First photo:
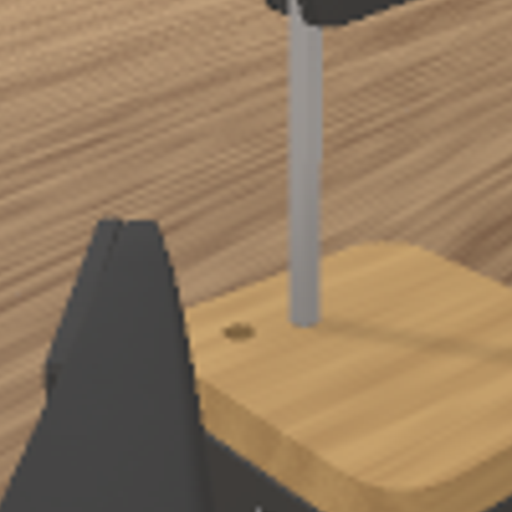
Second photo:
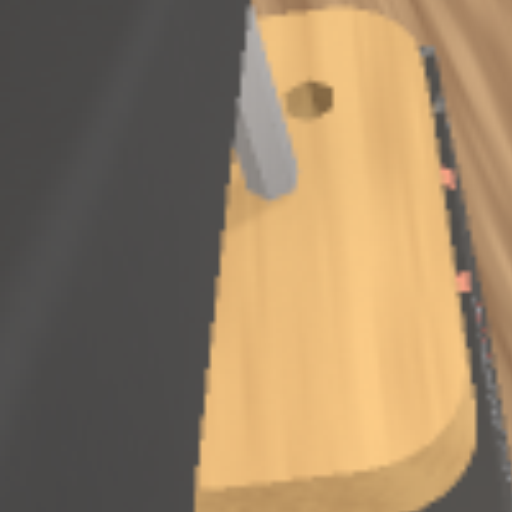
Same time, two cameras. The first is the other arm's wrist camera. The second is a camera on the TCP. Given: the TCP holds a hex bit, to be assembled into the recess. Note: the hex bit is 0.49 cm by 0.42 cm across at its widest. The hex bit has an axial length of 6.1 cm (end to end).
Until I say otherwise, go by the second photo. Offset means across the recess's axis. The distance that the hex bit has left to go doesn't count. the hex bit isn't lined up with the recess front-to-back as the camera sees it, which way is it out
forward, toward the camera
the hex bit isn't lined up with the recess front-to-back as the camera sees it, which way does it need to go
back, away from the camera
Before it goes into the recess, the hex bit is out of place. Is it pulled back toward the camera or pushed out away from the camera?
Pulled back
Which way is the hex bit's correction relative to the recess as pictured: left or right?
Right
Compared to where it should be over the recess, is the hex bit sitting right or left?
left
